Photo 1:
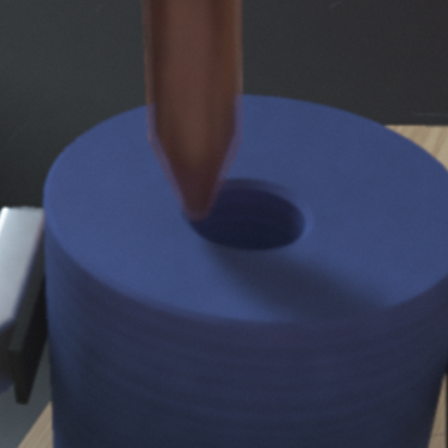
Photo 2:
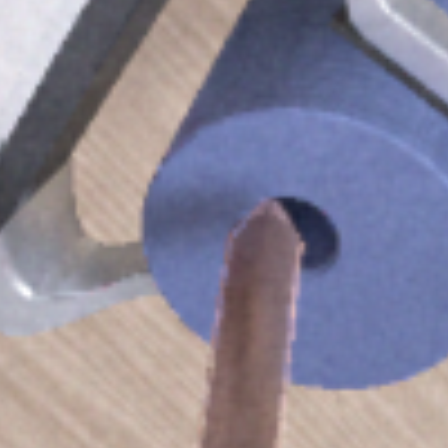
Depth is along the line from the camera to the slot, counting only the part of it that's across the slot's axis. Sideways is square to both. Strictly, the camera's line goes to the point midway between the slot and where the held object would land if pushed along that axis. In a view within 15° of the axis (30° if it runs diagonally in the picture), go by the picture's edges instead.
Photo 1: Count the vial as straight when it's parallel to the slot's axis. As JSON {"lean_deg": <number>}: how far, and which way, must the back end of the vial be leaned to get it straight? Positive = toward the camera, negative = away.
{"lean_deg": 9}
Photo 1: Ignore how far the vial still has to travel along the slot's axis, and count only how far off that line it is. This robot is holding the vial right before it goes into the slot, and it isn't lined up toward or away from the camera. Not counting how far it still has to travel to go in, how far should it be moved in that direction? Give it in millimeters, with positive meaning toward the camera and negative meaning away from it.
-4.4 mm
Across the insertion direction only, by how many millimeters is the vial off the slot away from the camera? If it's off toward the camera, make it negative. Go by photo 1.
-4.4 mm
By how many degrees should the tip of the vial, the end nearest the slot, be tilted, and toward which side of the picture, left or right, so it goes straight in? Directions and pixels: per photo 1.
4° to the left
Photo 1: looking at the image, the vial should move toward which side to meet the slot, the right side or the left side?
the right side
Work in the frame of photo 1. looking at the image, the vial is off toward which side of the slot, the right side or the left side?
the left side
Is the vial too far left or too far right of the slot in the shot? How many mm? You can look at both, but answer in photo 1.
Left, 5.0 mm
